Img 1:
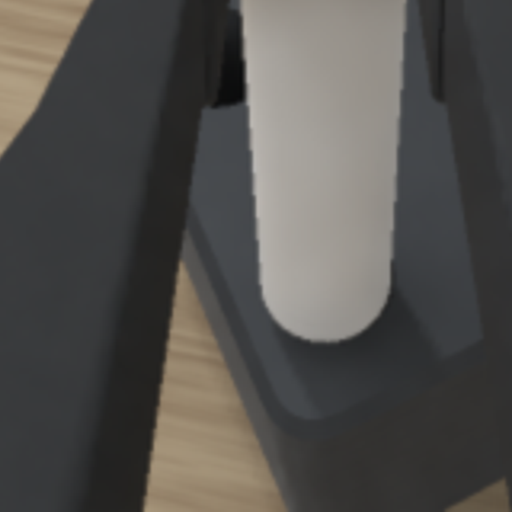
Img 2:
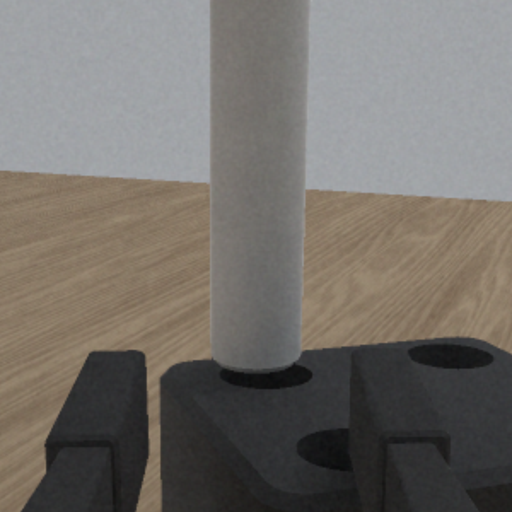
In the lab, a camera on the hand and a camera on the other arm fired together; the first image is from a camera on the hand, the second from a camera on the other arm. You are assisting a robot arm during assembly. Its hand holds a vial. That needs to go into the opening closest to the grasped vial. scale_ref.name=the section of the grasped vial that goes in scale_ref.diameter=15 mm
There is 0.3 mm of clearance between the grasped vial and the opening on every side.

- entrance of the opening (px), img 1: (329, 278)
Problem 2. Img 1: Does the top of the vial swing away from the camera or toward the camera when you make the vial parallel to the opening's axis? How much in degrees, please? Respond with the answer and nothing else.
0.0°
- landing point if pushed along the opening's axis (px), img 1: (327, 292)
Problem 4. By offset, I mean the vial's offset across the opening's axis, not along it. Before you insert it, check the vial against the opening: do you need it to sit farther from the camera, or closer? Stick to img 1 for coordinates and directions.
Farther
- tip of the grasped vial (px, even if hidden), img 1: (325, 282)
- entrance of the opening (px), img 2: (266, 374)
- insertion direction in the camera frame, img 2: [-0.02, 0.97, 0.26]
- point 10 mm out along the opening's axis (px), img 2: (266, 316)
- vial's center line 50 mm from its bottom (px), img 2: (259, 47)
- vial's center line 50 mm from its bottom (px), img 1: (324, 36)
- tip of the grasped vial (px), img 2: (255, 358)
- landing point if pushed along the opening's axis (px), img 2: (255, 373)
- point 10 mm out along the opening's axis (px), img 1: (323, 238)
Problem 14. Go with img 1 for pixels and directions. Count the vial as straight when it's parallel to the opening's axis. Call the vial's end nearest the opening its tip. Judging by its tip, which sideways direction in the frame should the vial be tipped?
Right
